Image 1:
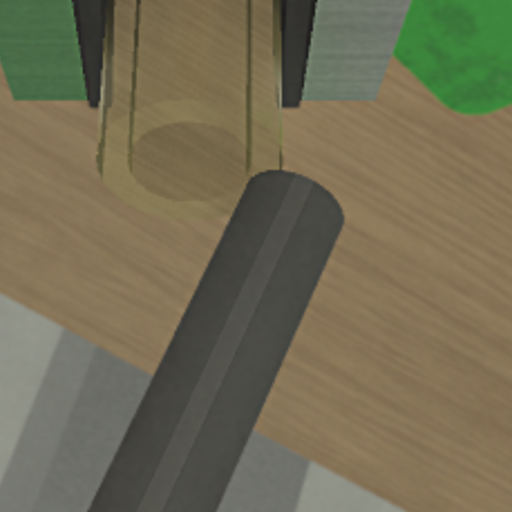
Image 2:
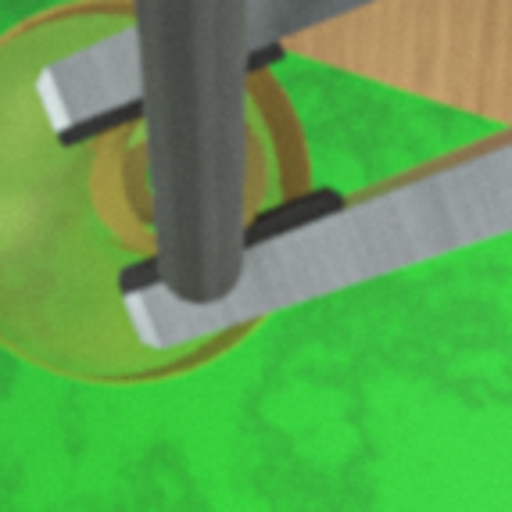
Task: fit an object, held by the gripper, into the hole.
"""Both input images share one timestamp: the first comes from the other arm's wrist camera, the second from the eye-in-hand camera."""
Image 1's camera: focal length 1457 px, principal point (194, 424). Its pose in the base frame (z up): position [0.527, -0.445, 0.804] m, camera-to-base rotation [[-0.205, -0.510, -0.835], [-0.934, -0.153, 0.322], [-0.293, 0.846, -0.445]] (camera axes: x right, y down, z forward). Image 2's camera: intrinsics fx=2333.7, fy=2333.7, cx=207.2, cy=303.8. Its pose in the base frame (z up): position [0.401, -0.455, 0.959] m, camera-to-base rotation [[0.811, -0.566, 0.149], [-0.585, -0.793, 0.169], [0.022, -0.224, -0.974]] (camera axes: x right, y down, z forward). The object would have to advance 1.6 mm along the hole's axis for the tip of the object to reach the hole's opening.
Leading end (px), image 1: (294, 206)
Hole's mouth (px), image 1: (189, 163)
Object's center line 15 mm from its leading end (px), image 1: (225, 355)
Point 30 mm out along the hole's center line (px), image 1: (179, 506)
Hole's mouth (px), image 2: (195, 173)
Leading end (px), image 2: (200, 263)
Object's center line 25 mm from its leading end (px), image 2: (197, 172)
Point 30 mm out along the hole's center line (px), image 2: (245, 161)
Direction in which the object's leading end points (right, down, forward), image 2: [0.01, 0.31, 0.95]
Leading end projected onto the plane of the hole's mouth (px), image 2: (198, 263)
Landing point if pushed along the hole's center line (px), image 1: (294, 190)
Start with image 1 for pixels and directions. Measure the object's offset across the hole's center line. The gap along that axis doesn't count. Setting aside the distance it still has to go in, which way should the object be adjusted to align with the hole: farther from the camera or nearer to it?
Nearer
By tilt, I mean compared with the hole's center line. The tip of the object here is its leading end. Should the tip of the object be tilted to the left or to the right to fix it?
The tip should be tilted to the left.
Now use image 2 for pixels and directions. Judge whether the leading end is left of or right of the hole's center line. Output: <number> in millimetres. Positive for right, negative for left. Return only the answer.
0.3
